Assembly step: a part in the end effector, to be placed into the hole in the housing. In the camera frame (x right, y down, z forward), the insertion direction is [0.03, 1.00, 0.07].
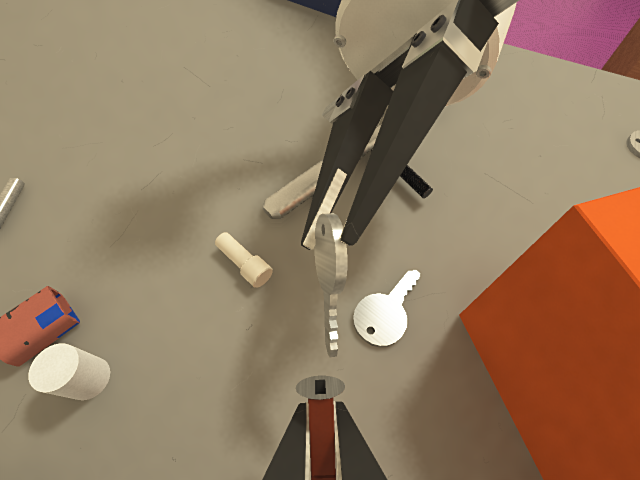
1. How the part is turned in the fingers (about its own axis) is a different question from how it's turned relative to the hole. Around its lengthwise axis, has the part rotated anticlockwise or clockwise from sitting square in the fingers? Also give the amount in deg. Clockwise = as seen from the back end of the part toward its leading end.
Clockwise, 14°

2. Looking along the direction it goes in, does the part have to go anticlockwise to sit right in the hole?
No

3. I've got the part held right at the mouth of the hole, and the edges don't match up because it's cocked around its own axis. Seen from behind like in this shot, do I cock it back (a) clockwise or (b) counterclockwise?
a

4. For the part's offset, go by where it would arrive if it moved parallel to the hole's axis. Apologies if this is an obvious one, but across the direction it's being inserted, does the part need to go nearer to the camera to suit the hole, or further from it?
nearer

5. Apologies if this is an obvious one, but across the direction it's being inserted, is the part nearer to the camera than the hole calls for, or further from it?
further

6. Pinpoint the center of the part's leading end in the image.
[332, 355]

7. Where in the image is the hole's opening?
[320, 386]

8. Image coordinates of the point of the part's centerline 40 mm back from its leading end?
[328, 232]

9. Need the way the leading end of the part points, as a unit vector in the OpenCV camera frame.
[0.03, 1.00, 0.09]

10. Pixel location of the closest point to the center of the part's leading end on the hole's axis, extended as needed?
[320, 377]

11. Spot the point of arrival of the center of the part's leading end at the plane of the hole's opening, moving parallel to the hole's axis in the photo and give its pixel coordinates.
[332, 363]
